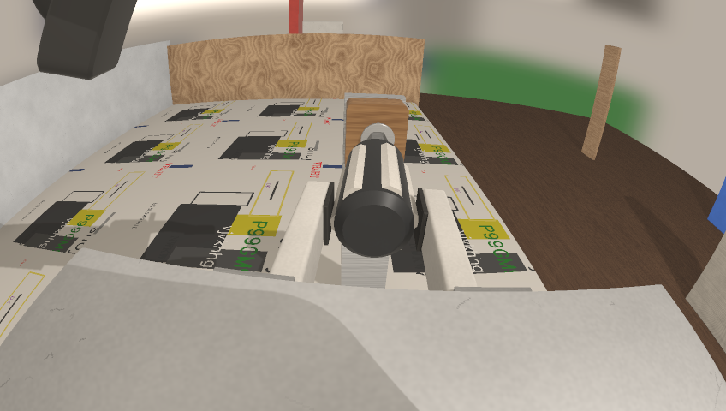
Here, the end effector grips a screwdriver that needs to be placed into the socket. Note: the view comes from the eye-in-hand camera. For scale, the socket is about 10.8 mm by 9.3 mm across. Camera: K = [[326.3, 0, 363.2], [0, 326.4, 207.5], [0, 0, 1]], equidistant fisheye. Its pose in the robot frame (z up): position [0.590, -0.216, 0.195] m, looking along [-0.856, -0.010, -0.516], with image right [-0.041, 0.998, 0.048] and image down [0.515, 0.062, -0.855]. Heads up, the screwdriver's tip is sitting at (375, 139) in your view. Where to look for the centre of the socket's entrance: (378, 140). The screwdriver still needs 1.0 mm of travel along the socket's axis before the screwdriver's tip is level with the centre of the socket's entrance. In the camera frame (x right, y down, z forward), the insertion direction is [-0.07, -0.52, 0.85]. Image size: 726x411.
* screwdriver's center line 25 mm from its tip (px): (375, 157)
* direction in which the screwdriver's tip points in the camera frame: [0.04, -0.51, 0.86]
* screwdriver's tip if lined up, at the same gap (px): (378, 140)
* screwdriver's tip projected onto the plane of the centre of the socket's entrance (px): (375, 139)
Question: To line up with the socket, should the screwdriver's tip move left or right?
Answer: right
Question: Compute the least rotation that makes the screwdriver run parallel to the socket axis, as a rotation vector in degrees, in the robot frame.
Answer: [0, 0, 6]
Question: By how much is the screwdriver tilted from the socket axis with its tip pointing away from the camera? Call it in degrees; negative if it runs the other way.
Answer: 2.4
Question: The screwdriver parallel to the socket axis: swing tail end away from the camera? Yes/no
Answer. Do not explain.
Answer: yes
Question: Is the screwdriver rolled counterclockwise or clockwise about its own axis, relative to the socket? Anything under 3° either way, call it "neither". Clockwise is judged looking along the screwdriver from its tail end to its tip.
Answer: neither
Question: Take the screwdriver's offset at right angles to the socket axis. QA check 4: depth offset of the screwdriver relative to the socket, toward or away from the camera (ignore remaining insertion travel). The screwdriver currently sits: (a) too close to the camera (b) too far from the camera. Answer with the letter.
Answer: a
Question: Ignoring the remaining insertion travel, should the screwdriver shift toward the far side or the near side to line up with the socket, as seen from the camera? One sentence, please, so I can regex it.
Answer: It should shift toward the far side.
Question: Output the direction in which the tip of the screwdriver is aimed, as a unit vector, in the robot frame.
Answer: [-1.00, 0.00, 0.00]
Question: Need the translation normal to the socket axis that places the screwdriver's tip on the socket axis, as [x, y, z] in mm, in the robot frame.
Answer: [-0.1, 1.3, -0.5]
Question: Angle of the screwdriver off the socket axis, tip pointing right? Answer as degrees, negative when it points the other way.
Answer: 5.7
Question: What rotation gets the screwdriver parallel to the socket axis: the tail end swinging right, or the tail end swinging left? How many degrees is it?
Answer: 5.7° right
